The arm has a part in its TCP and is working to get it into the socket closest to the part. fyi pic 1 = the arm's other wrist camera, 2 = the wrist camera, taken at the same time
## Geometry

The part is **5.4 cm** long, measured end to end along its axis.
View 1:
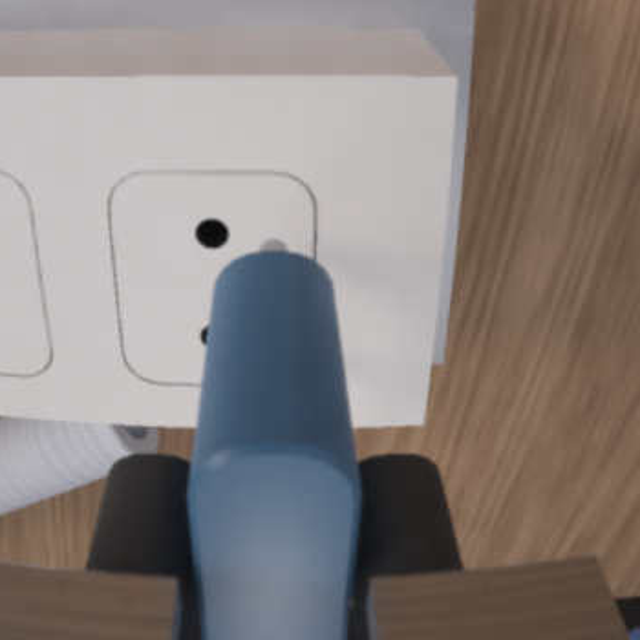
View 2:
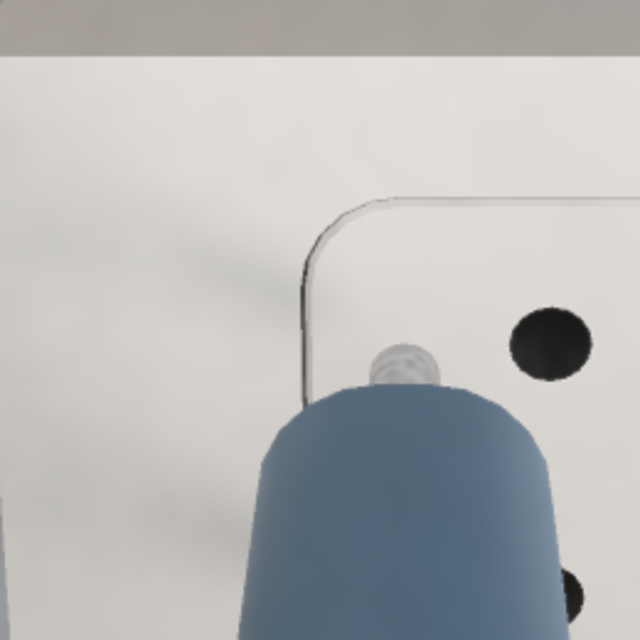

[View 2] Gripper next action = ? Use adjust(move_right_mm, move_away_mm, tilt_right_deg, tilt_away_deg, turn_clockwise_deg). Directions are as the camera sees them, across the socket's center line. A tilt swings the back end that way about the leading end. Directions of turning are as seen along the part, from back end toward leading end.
adjust(9.3, 1.1, 0, 1, 0)
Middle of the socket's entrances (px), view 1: (214, 287)
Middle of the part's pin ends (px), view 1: (273, 304)
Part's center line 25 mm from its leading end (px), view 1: (273, 408)
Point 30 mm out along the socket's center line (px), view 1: (198, 407)
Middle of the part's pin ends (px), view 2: (404, 505)
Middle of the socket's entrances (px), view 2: (547, 474)
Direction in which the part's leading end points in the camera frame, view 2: [0.00, -0.27, 0.96]
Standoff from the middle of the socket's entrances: 4.2 mm
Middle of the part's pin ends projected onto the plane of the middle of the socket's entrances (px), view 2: (404, 467)
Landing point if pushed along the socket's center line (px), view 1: (273, 290)

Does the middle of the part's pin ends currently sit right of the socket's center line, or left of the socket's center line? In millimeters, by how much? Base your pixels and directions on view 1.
9.3 mm right

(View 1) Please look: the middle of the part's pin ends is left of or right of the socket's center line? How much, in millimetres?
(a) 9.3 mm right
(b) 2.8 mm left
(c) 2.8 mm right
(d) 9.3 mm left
a
